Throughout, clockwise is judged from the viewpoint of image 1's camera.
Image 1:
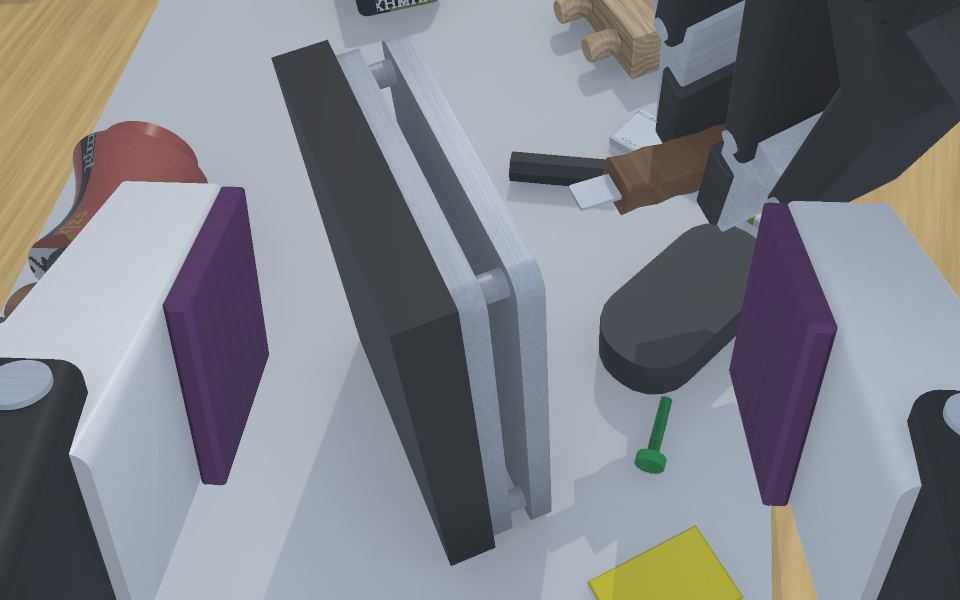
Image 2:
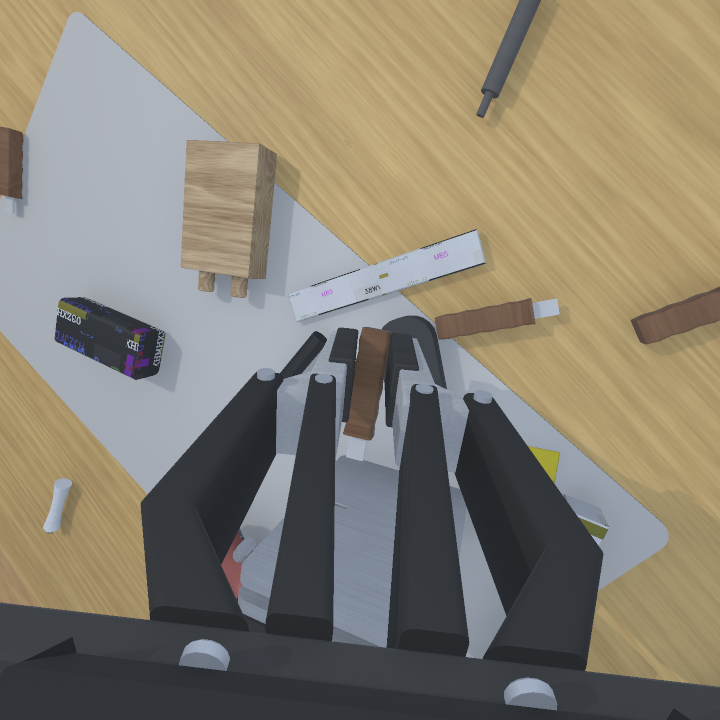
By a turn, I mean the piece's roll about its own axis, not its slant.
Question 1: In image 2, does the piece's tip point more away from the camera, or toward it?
away
